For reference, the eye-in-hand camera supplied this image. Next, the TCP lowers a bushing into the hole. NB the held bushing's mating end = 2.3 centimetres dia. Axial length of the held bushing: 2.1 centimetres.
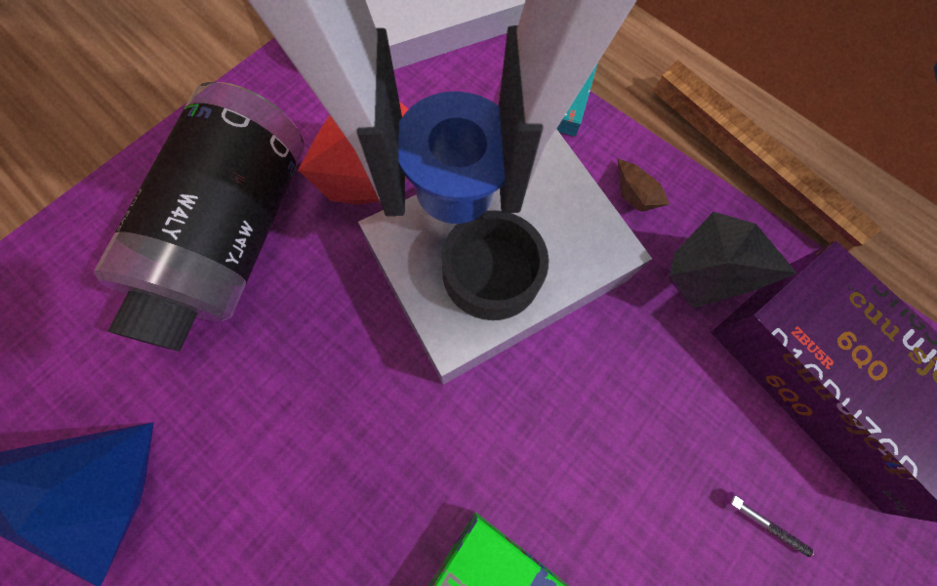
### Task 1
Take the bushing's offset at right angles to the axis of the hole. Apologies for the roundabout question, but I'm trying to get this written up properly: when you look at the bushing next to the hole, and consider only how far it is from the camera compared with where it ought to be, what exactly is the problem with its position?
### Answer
It's too far from the camera

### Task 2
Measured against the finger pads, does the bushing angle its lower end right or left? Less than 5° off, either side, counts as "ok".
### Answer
ok

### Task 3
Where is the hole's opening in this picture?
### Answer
[495, 258]

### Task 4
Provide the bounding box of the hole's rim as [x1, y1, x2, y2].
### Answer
[451, 218, 539, 300]

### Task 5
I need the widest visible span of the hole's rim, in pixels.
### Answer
89 px

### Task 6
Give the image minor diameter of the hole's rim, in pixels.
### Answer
81 px

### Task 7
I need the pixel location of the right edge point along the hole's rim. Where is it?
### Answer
[539, 262]

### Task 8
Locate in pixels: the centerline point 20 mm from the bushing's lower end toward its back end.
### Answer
[457, 144]

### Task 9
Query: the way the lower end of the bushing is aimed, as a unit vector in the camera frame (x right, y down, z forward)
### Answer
[-0.06, 0.31, 0.95]

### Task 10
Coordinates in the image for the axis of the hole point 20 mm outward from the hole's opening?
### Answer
[503, 224]

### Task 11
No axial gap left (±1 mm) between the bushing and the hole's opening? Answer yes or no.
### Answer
yes

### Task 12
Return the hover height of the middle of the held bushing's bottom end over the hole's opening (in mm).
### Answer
0 mm

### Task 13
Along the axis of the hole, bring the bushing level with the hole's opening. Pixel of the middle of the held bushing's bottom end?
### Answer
[455, 189]

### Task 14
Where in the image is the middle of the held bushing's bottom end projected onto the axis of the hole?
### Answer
[495, 257]

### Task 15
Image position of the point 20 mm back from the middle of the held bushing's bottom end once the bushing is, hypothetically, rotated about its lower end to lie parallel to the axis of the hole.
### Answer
[455, 144]
